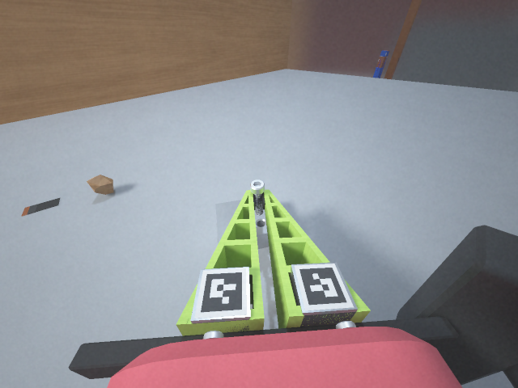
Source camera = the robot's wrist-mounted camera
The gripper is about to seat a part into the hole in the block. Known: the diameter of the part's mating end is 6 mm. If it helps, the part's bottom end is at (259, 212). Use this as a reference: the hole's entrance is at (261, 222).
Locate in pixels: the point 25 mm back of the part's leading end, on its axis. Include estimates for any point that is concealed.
(257, 188)
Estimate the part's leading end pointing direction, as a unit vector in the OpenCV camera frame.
[0.05, 0.70, 0.71]
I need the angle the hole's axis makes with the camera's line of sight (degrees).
41.2°
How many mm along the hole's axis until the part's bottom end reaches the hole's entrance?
12.4 mm
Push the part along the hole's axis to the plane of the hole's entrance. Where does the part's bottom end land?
(259, 223)
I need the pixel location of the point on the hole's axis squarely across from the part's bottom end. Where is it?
(261, 211)
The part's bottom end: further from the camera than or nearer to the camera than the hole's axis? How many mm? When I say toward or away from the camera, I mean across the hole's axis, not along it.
nearer, 1.0 mm
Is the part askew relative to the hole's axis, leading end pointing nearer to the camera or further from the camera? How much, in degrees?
further, 5.4°
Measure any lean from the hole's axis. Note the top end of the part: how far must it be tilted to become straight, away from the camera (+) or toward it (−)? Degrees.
5.4°
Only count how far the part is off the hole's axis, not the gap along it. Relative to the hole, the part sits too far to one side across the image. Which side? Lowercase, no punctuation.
left
